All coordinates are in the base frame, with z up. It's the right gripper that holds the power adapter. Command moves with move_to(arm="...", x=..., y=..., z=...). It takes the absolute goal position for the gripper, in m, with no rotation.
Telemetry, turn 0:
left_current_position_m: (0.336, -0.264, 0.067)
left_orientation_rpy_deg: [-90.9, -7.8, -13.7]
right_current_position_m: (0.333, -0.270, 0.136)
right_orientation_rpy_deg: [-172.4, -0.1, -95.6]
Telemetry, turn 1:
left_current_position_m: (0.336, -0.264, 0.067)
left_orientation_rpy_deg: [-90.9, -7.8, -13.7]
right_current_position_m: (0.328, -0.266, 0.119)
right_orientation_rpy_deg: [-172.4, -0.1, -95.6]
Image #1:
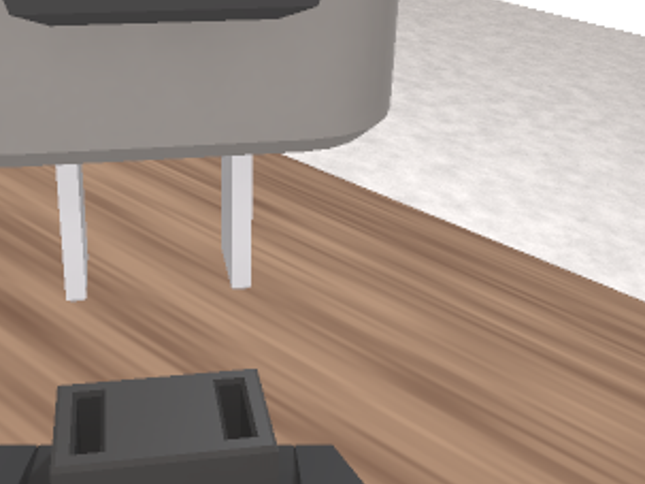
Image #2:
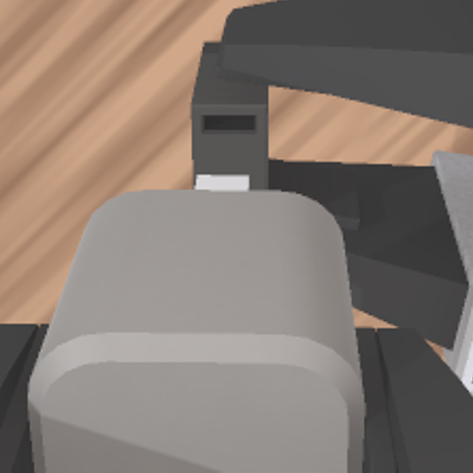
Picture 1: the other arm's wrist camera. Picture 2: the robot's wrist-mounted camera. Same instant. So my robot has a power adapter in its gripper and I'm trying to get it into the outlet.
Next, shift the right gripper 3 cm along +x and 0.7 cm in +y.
move_to(arm="right", x=0.358, y=-0.259, z=0.119)

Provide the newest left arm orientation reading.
[-90.9, -7.8, -13.7]
